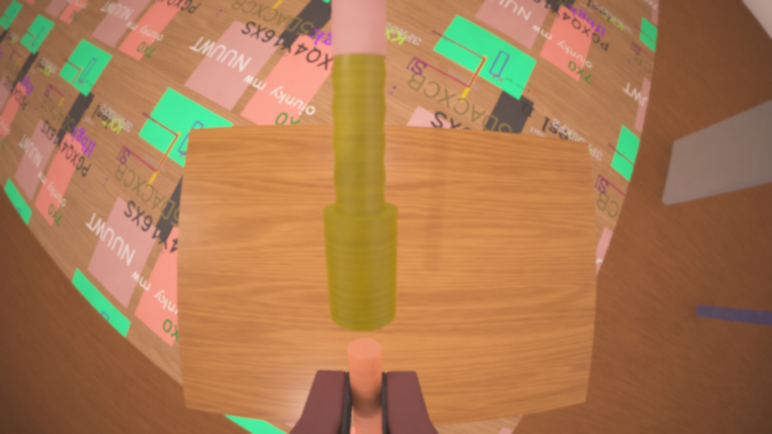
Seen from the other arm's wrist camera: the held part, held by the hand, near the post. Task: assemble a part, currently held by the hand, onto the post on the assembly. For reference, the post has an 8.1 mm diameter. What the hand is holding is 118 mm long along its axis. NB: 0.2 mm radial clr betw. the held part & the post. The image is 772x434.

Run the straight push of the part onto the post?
Yes. It's lined up and straight, so guide it straight on.
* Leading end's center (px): [363, 312]
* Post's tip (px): [364, 348]
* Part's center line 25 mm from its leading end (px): [360, 205]
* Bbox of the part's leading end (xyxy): [330, 296, 396, 332]
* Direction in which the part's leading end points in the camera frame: [0.00, 0.95, 0.30]
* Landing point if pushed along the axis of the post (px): [364, 348]
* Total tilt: 0 deg
